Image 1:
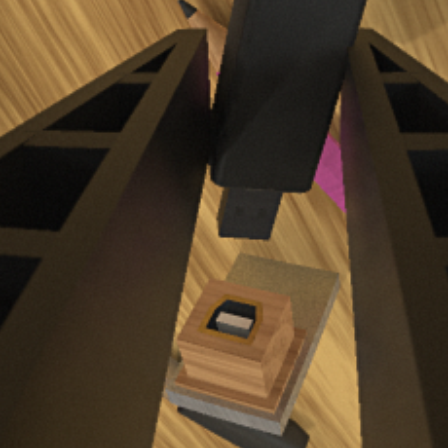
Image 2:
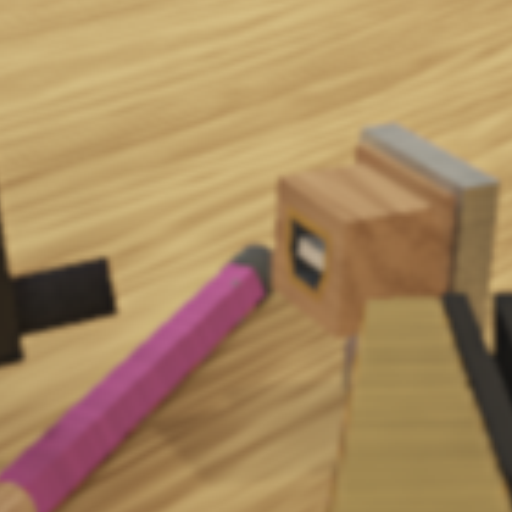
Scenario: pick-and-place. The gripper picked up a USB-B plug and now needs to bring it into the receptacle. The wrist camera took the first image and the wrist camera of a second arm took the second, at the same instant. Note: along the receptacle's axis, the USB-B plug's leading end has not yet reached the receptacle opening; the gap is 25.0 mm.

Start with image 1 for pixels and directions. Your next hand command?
Swing the USB-B plug's rear end 17 degrees to the left, pivoting on its tip. Roll it 27 degrees clockwise, as seen from its rear end. Shift the USB-B plug 4.1 mm to the left and 1.0 mm further from the camera. Then guide it straight in.

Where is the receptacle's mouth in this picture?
[233, 317]

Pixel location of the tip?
[241, 224]

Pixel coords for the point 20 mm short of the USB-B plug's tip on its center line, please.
[267, 120]

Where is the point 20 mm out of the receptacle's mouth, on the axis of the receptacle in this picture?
[219, 245]

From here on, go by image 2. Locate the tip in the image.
[110, 285]

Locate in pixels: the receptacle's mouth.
[306, 256]

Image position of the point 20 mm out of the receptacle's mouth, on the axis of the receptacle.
[163, 282]

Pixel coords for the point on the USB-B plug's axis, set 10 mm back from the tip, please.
[29, 303]

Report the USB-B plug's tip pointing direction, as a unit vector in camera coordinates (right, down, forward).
[0.96, -0.20, 0.17]

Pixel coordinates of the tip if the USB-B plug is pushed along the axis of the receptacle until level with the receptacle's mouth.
[289, 253]

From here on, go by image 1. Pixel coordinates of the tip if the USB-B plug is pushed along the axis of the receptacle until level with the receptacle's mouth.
[257, 318]

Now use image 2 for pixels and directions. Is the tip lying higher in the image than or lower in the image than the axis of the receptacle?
higher
